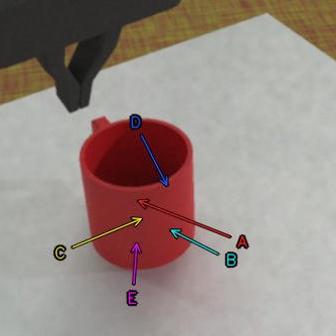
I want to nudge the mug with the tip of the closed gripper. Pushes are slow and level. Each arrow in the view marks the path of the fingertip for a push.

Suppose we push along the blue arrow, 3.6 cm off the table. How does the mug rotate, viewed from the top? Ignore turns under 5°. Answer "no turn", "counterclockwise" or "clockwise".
clockwise
